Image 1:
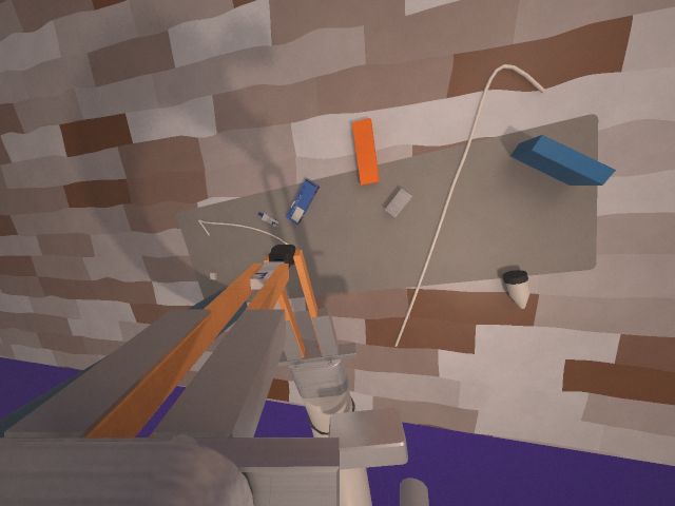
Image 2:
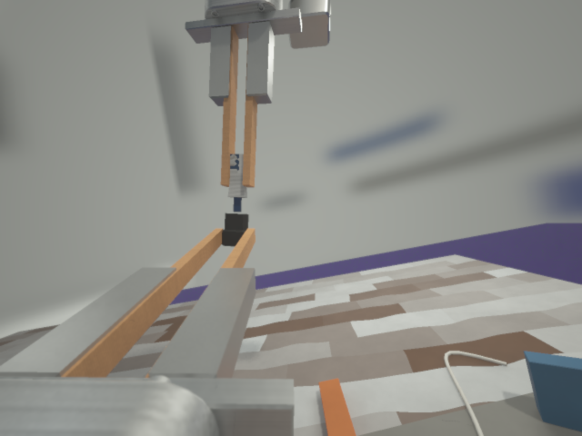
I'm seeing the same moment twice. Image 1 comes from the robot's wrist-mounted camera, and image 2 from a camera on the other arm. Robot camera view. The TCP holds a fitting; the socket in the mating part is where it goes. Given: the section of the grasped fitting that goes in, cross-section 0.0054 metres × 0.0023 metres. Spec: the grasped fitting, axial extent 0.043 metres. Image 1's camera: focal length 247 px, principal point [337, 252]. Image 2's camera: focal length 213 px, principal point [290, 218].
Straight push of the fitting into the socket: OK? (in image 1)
Yes. It's lined up and straight, so guide it straight in.
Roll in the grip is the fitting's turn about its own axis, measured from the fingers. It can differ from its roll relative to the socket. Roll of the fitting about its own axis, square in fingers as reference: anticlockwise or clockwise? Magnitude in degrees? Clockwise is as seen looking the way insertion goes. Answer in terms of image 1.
Can't tell exactly from this view: probably between 4° clockwise and 31° anticlockwise. I'd look again from closer, or from another side.
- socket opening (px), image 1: [278, 261]
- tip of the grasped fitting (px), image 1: [278, 261]
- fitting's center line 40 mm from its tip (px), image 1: [262, 282]
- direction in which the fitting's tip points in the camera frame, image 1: [0.00, -0.26, 0.97]
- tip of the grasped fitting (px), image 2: [237, 211]
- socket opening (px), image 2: [237, 213]
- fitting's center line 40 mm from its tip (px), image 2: [239, 158]
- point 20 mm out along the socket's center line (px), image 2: [238, 187]
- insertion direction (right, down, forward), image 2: [-0.04, 1.00, 0.01]
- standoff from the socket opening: 1.3 mm
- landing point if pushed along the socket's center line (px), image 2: [237, 213]
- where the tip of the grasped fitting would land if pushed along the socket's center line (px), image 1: [278, 261]
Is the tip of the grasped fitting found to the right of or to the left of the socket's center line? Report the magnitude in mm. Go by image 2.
0.0 mm
